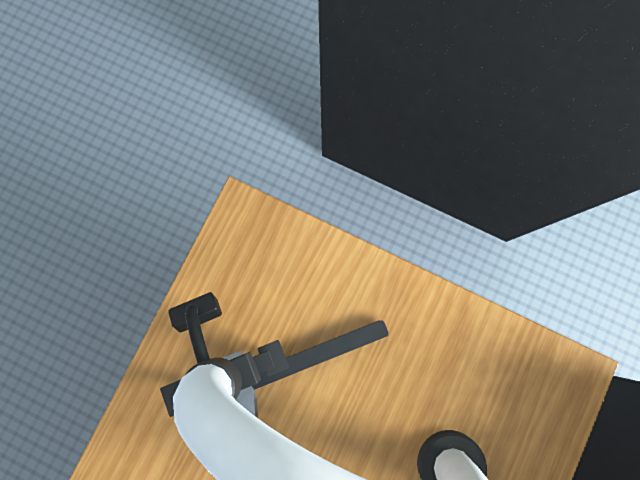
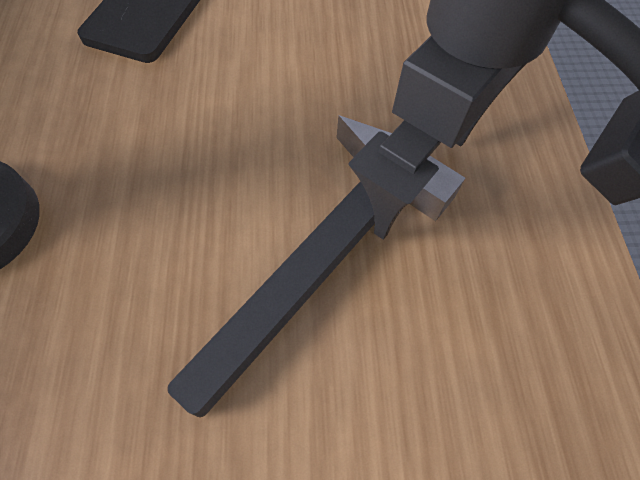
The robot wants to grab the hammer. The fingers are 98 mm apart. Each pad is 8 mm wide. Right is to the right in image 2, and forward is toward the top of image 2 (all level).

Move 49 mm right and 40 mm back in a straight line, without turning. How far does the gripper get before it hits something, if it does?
All the way
